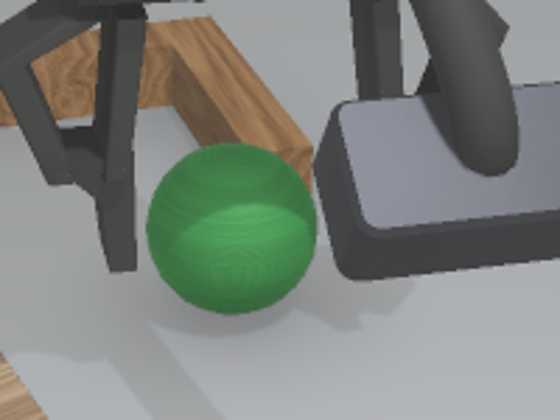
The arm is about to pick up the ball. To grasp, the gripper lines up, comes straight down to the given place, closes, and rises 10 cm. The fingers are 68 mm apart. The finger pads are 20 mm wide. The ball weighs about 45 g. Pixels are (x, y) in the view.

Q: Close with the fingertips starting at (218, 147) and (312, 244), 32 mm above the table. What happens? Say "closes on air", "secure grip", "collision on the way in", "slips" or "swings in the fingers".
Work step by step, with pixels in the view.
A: Way in: clear.
The fingers overlap it by 20 mm from their tips.
Width at the pads: 49 mm
Once gripped, the pads press on it about 15° from head-on.
Weight: about 45 g
Center of mass: (232, 228), 13 mm horizontally from the middle of where it's gripped
The pads can hold that.
Answer: secure grip
